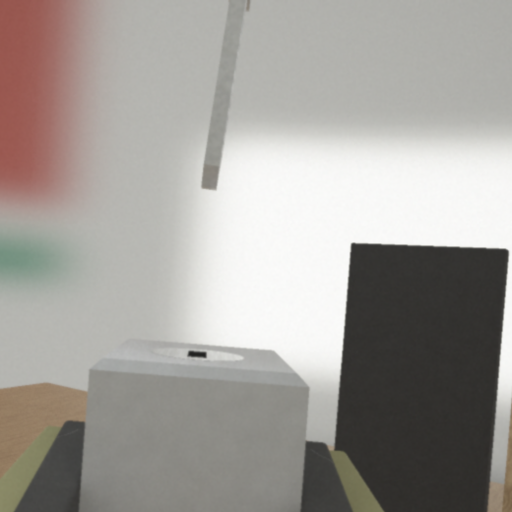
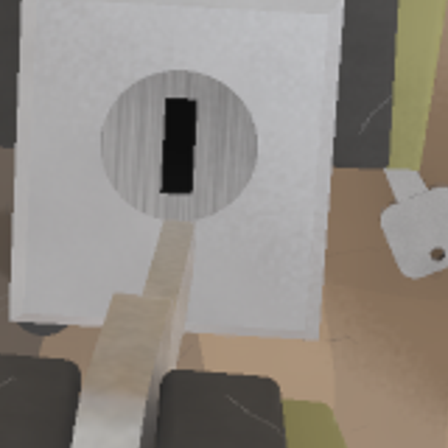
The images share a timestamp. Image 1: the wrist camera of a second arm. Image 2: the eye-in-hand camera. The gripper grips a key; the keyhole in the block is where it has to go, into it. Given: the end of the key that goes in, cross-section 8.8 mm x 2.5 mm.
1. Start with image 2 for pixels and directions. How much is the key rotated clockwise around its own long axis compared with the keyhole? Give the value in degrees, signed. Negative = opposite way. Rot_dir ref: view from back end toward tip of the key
+1
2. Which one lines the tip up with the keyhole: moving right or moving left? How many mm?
0.0 mm
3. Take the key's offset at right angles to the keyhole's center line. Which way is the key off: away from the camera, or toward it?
away
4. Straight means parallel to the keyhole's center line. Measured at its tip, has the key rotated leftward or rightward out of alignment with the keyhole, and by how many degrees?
Rightward, 5°
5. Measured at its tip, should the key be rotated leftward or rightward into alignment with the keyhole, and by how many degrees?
Leftward, 5°
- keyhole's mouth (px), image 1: [197, 354]
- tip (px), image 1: [208, 188]
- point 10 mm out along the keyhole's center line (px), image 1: [201, 291]
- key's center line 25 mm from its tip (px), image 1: [233, 33]
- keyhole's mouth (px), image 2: [178, 146]
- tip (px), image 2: [178, 260]
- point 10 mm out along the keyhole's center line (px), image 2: [178, 179]
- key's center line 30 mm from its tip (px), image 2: [138, 422]
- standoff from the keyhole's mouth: 26.5 mm
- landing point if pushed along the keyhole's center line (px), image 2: [179, 161]
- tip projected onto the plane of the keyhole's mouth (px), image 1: [196, 353]
